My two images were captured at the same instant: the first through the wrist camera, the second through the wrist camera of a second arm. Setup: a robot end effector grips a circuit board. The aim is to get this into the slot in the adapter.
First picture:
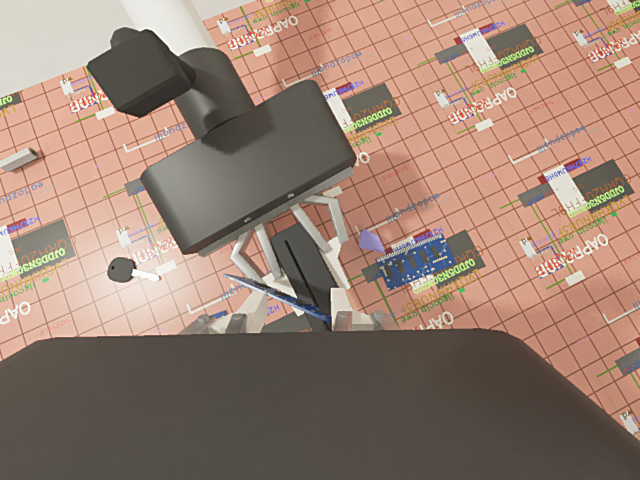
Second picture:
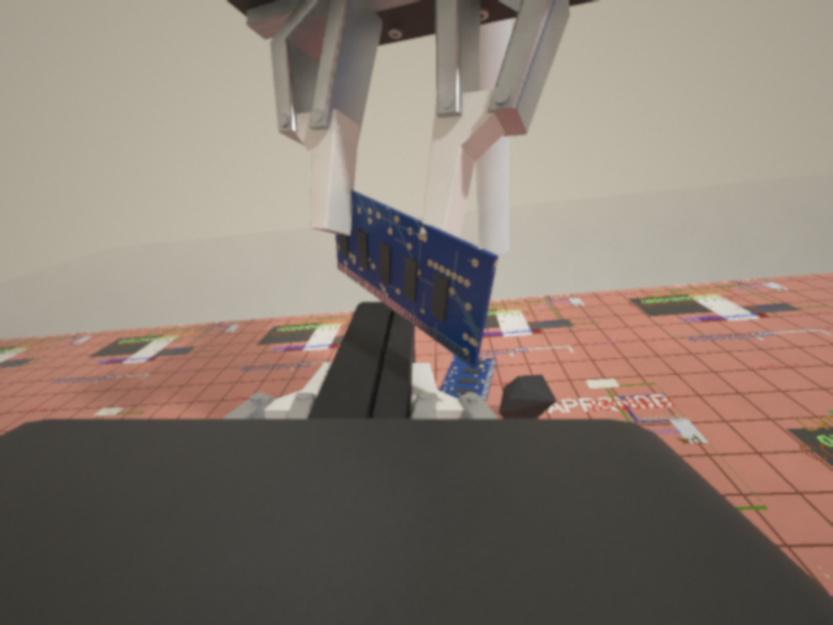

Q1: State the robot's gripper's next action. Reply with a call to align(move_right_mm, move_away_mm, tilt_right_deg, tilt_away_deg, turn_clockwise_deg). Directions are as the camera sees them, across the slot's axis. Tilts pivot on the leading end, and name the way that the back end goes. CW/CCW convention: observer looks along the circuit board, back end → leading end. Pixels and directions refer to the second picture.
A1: align(-5.3, -4.5, -3, 8, 42)

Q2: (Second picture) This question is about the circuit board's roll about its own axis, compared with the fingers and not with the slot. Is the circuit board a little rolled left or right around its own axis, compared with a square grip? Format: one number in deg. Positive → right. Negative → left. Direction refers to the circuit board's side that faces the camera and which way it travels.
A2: -24
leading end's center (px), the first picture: [303, 302]
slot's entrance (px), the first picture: [309, 290]
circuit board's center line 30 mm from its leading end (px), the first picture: [289, 302]
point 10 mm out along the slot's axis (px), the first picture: [307, 291]
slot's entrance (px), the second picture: [382, 355]
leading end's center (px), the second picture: [394, 309]
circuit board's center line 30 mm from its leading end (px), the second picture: [396, 231]
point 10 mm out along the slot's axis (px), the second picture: [381, 332]
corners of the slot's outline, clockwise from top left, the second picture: [390, 311], [394, 311], [370, 429], [362, 429]
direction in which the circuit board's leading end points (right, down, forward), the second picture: [-0.06, 0.83, 0.56]
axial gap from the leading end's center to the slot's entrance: 16.8 mm
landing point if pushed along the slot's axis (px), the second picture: [396, 348]
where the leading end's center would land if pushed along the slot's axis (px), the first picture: [306, 300]
